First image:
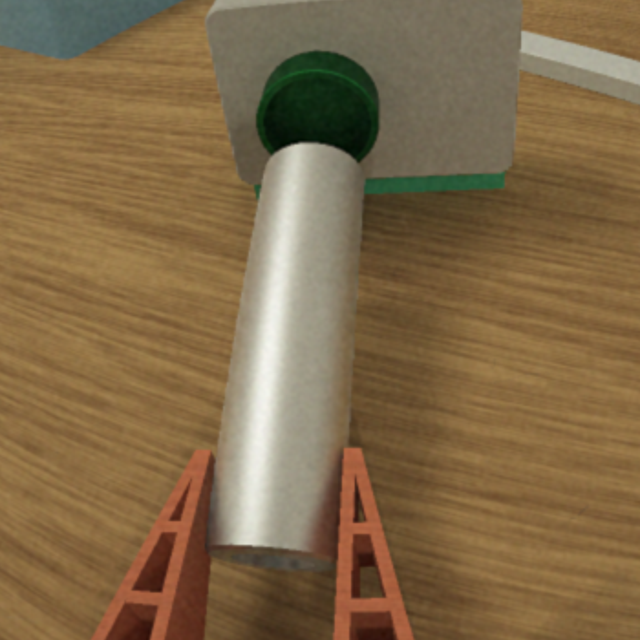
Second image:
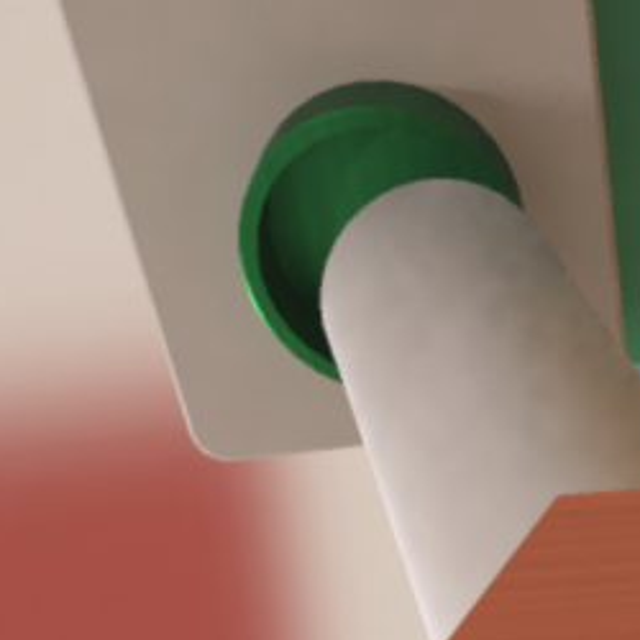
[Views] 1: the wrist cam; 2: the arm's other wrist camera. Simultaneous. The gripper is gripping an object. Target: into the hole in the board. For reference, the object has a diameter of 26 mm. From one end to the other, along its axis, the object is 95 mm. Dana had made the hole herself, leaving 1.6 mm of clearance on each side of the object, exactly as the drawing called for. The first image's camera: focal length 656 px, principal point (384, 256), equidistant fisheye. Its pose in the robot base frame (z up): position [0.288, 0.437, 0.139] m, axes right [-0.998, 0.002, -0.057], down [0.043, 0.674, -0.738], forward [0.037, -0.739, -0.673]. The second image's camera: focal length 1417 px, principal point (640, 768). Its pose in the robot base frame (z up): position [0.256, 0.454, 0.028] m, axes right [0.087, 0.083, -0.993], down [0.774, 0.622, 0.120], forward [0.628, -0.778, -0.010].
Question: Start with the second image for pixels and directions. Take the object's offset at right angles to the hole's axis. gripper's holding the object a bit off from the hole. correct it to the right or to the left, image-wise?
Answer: to the left
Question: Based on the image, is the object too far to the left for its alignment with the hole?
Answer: No
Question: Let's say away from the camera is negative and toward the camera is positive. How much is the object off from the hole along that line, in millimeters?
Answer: +1.8 mm
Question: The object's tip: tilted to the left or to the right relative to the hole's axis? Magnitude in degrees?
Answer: Left, 12°
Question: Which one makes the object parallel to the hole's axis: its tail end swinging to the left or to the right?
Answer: Left
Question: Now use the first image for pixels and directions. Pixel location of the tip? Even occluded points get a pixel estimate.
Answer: (314, 178)
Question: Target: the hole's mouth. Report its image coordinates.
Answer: (317, 125)
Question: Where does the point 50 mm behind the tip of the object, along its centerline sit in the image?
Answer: (293, 353)
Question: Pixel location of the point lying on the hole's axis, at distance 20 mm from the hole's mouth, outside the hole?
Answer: (310, 167)
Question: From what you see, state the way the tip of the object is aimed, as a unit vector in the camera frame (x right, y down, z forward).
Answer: [0.03, -0.82, 0.58]
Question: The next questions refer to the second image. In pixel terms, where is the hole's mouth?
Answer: (384, 259)
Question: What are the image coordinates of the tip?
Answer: (441, 301)
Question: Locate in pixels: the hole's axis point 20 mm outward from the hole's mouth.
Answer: (373, 324)
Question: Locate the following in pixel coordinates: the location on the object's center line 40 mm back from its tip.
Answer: (527, 470)
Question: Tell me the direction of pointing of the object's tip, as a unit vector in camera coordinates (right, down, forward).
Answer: [-0.29, -0.62, 0.73]
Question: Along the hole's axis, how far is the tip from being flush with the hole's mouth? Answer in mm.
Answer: 14.8 mm
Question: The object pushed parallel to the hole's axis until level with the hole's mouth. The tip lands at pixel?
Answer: (444, 255)
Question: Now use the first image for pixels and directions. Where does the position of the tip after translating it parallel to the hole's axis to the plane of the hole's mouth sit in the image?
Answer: (318, 147)
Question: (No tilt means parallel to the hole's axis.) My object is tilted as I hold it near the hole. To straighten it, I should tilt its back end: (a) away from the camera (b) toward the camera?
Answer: b
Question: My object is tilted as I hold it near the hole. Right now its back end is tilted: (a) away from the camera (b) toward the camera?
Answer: a
